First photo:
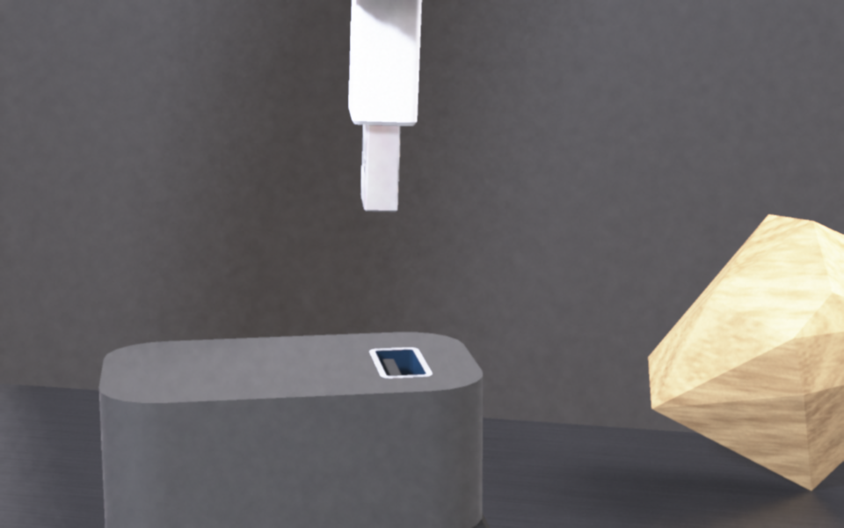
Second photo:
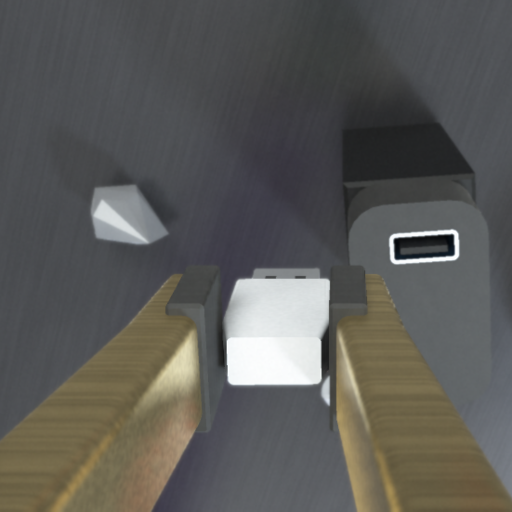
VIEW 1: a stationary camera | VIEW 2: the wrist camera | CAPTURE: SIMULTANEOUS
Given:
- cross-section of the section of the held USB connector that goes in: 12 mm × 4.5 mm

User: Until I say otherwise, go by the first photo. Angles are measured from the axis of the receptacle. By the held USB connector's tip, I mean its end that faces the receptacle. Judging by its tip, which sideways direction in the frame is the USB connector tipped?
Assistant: Left

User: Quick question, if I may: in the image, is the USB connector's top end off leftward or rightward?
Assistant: It is off 2° rightward.

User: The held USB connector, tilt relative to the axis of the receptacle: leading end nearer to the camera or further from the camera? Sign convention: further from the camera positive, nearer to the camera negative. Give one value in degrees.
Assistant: 1

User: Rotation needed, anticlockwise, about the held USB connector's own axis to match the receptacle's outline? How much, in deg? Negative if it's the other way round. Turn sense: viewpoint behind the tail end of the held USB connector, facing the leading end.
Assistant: 4

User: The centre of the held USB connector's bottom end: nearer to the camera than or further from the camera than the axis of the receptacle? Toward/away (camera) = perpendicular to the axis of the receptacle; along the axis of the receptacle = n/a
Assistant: further

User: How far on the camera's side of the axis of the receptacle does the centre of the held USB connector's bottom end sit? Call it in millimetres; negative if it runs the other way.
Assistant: -26.7
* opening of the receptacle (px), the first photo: (400, 362)
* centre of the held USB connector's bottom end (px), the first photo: (378, 203)
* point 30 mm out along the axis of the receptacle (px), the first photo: (398, 122)
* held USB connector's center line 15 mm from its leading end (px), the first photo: (382, 96)
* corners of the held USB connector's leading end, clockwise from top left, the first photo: (360, 195), (392, 196), (397, 212), (364, 211)
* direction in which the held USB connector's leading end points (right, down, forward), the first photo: [-0.04, 0.98, 0.21]
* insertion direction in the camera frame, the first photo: [0.00, 0.98, 0.20]
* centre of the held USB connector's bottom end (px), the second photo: (287, 279)
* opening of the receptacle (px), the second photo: (424, 246)
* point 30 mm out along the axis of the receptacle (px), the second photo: (441, 303)
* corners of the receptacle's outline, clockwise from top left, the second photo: (392, 237), (454, 233), (455, 256), (394, 260)
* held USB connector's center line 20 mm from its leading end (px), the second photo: (281, 318)
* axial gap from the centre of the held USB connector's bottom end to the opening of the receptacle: 15.6 mm
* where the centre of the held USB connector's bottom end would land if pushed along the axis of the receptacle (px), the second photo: (292, 252)
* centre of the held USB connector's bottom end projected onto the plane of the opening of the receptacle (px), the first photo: (379, 312)

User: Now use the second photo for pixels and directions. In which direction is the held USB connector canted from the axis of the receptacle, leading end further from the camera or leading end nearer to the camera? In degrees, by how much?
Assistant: 2° further
